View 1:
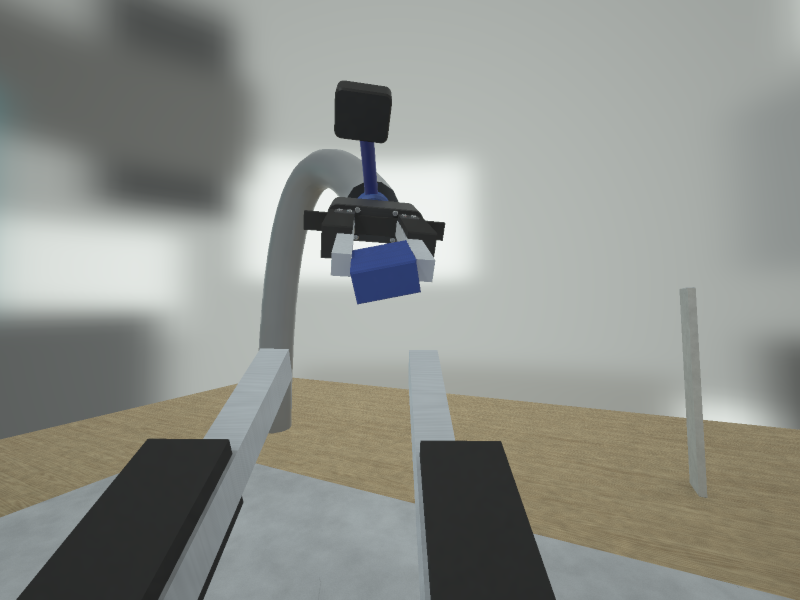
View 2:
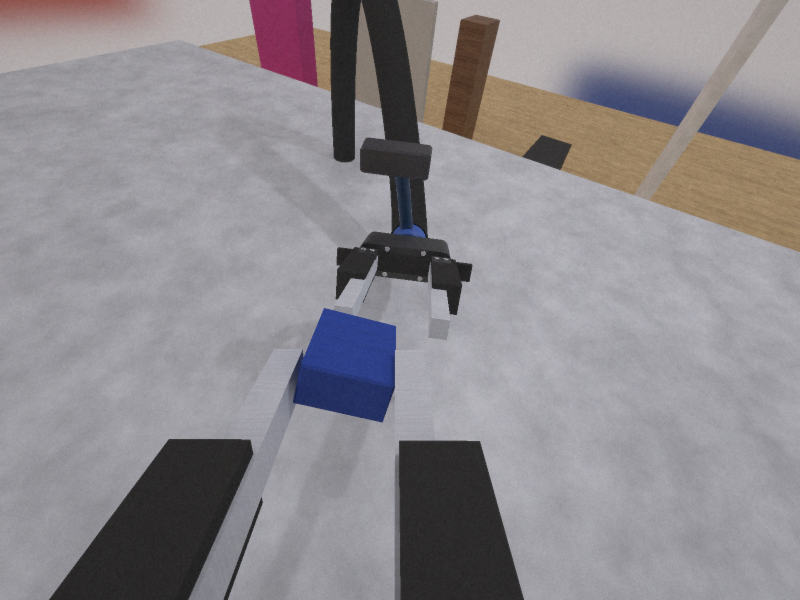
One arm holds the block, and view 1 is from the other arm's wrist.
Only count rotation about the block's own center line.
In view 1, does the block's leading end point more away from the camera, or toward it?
toward
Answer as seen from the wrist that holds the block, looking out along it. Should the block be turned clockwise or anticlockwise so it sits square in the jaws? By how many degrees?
anticlockwise, 15°
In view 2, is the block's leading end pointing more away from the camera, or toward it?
away
